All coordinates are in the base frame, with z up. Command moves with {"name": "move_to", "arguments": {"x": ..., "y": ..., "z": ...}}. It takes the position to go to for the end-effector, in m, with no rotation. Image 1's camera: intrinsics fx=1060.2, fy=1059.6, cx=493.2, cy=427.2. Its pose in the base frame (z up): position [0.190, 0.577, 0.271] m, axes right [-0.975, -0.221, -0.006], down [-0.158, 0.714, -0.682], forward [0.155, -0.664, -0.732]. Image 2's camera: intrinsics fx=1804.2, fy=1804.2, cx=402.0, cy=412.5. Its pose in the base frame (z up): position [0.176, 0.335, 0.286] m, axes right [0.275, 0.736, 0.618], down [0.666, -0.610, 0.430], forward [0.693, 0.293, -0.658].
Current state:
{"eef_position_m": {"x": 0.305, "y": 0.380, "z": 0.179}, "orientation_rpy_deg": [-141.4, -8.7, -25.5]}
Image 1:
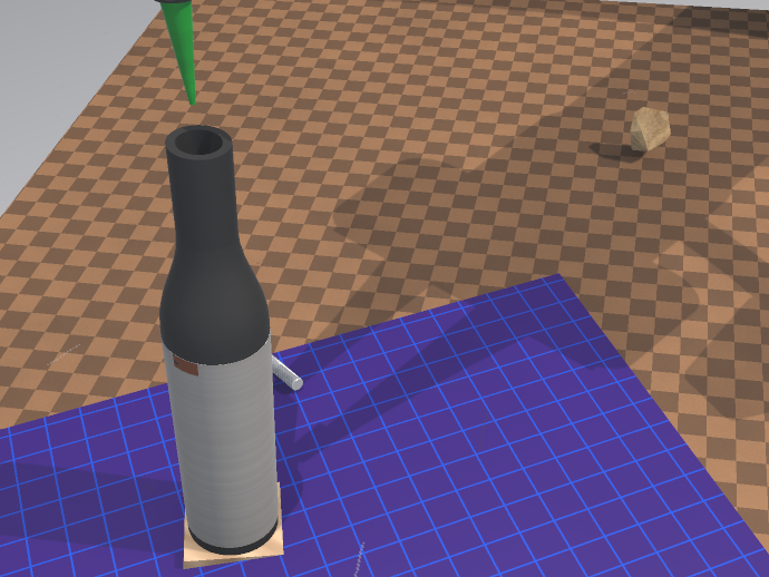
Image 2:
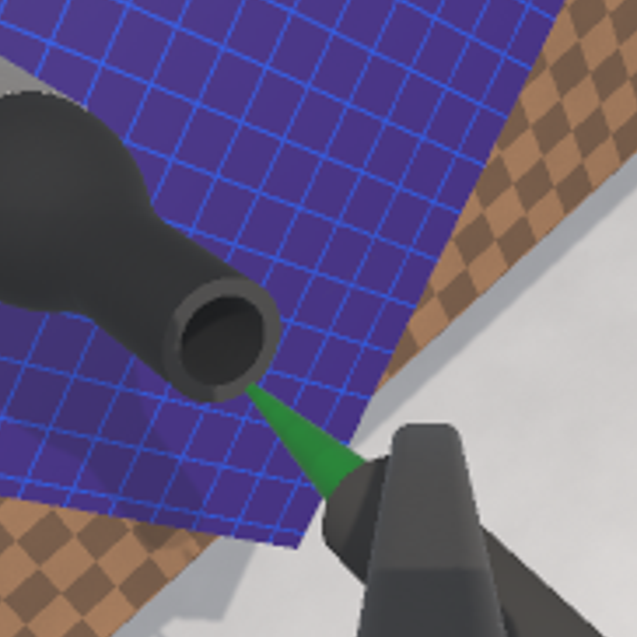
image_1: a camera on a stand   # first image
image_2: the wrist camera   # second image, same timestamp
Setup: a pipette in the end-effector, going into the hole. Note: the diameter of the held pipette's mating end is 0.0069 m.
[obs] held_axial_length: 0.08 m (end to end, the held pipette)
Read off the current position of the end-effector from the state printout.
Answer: {"x": 0.305, "y": 0.380, "z": 0.179}
